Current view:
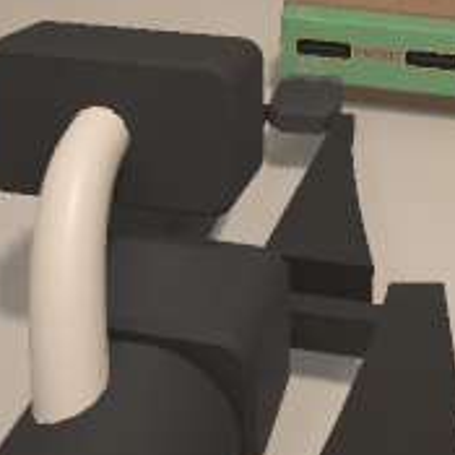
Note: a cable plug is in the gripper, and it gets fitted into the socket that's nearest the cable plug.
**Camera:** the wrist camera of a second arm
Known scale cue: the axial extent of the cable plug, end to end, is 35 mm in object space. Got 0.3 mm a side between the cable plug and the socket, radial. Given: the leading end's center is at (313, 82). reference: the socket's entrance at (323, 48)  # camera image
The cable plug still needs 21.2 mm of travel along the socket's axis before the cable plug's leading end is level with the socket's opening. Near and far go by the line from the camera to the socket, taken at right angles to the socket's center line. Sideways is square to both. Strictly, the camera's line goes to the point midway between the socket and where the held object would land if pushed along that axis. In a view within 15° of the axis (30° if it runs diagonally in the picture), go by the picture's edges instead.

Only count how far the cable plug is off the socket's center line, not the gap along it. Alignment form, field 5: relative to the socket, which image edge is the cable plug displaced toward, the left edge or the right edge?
Right edge
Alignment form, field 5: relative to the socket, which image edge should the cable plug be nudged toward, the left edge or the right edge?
Left edge
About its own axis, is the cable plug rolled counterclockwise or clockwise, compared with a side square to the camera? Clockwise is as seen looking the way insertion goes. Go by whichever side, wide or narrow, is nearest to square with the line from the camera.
counterclockwise
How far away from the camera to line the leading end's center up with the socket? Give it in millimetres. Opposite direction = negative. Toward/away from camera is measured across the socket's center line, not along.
-5.6
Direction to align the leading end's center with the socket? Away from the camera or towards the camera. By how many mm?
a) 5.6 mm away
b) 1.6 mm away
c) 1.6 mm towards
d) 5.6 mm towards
d
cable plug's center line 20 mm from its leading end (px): (306, 105)
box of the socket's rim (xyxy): [296, 37, 351, 60]
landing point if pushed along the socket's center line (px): (324, 61)
